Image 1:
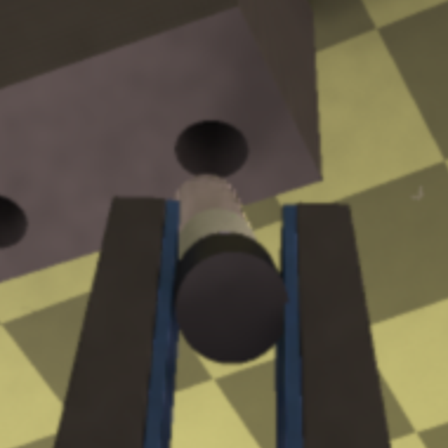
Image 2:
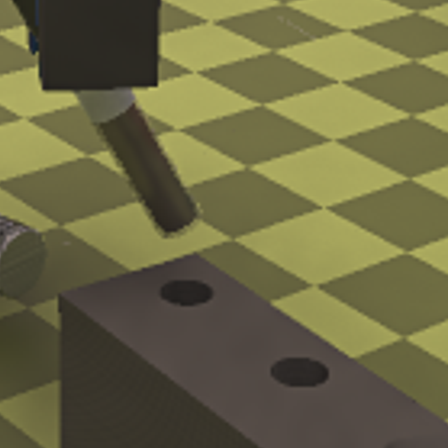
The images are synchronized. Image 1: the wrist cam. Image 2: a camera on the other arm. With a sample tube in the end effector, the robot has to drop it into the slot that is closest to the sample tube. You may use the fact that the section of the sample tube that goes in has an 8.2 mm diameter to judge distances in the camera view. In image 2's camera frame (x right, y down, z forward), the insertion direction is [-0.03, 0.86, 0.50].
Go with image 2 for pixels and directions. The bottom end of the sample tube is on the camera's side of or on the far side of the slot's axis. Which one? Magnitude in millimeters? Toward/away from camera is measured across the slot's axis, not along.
Camera's side, 1 mm

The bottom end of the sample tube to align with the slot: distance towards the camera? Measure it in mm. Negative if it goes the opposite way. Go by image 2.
-1

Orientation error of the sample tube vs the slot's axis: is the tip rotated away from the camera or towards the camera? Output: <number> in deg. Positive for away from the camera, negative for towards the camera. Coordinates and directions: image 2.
2

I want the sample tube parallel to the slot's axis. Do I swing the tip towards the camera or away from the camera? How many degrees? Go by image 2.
Towards, 2 degrees
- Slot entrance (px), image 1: [211, 150]
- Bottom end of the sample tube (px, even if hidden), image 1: [205, 207]
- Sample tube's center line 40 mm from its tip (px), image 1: [226, 284]
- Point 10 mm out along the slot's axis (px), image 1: [209, 199]
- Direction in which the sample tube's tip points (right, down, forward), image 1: [-0.07, -0.03, 1.00]
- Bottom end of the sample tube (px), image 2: [181, 225]
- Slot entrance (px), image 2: [186, 292]
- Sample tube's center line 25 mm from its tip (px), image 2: [109, 103]
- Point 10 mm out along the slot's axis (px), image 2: [187, 240]
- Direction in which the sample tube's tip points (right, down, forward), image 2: [0.46, 0.75, 0.47]
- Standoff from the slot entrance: 13 mm
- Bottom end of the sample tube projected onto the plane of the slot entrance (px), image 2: [179, 293]
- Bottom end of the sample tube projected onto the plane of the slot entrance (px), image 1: [209, 142]

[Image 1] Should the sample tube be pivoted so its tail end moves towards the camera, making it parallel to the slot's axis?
No
